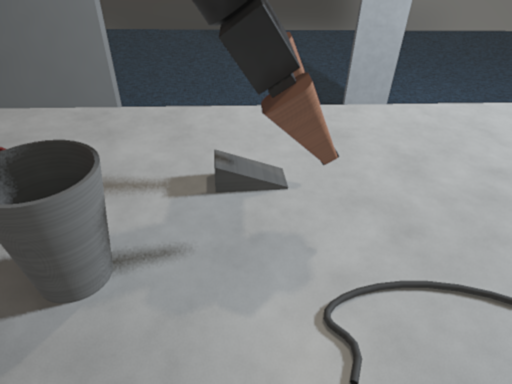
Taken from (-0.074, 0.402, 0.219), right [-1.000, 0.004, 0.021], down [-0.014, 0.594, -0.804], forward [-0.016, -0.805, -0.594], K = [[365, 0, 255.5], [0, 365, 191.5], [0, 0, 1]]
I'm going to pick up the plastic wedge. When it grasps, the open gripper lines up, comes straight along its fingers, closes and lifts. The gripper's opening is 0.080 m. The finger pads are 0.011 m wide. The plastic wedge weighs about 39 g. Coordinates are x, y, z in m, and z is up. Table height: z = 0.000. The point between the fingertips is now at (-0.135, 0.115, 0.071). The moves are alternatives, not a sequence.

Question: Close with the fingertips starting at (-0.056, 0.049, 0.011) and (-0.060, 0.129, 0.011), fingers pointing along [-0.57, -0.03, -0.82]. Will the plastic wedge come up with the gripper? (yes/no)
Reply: yes

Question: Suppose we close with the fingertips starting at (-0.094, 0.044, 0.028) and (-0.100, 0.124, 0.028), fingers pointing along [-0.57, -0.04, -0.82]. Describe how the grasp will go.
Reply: The fingers miss it, and close on air.

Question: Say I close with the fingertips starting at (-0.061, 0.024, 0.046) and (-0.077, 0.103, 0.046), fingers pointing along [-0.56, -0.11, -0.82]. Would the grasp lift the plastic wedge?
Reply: No.

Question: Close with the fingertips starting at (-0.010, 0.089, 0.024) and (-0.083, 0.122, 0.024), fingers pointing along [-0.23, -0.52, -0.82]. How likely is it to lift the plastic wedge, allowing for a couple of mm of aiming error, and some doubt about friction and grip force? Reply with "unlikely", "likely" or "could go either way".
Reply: unlikely
